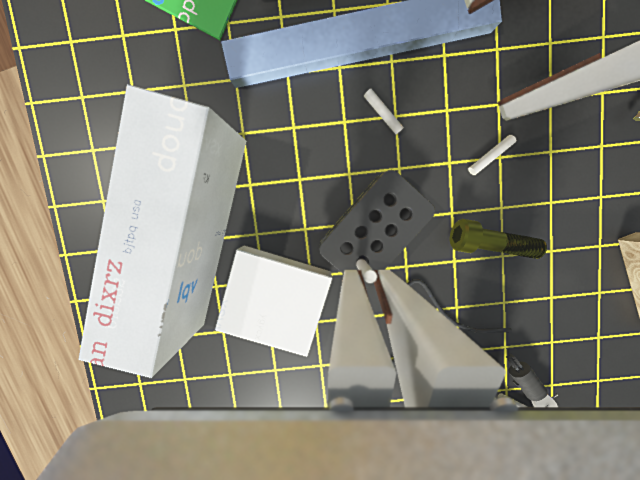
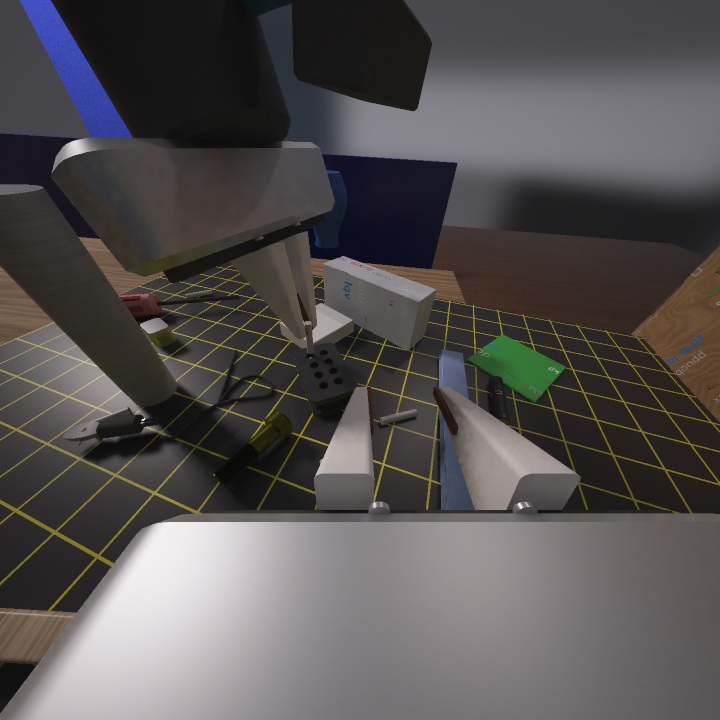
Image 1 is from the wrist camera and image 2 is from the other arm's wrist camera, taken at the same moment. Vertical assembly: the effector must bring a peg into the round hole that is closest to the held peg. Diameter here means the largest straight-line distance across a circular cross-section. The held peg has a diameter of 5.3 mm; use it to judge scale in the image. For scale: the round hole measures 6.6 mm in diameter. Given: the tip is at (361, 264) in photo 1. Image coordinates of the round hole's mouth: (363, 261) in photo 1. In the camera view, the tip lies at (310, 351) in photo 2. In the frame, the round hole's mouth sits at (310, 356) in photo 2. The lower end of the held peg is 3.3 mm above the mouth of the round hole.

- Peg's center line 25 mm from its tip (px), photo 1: (369, 275)
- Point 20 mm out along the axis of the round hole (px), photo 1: (369, 270)
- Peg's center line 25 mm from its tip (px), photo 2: (308, 326)
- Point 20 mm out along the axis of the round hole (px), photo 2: (308, 336)
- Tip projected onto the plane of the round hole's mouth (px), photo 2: (310, 354)
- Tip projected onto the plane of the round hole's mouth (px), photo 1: (360, 263)
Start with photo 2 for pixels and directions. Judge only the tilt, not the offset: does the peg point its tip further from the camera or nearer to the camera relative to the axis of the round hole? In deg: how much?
0°
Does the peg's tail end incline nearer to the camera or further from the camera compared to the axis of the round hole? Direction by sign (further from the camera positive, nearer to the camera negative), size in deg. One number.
0
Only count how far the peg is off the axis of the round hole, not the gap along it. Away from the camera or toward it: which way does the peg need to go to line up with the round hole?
toward
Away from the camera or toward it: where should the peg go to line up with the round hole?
Toward it
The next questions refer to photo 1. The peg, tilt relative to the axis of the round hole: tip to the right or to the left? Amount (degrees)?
Right, 1°
